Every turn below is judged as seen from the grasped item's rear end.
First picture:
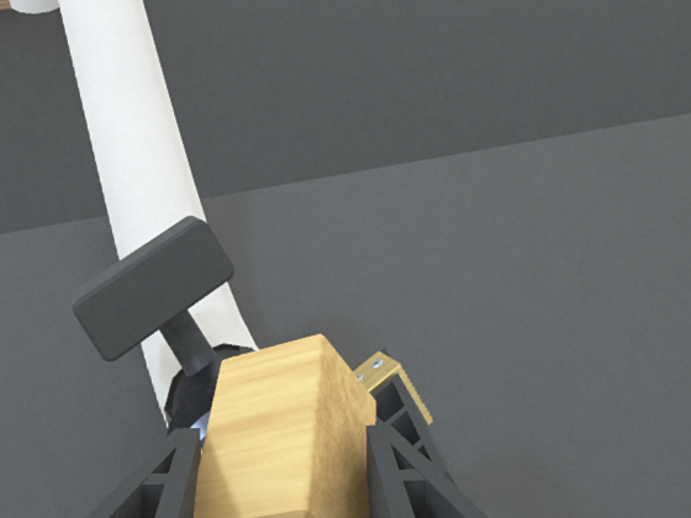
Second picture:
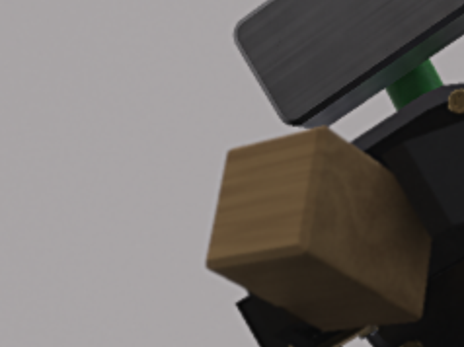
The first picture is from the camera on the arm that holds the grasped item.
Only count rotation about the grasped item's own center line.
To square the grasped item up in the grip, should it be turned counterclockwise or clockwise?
Clockwise
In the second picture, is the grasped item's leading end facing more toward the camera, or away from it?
Toward
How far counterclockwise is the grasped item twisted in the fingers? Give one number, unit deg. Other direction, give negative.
30
